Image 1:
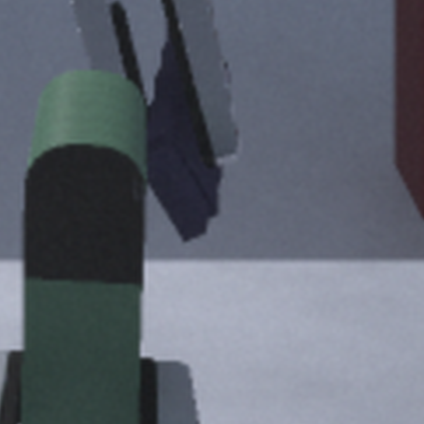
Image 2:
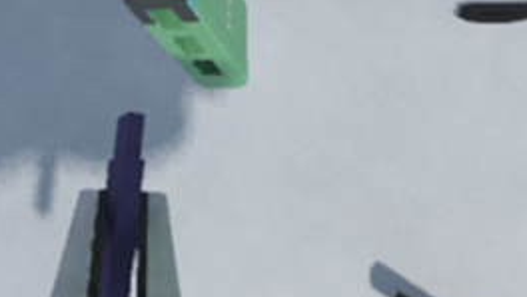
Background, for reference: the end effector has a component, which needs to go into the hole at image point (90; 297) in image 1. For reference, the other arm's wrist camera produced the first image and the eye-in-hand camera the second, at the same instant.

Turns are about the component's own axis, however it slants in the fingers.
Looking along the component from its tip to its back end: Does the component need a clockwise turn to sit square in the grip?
Yes
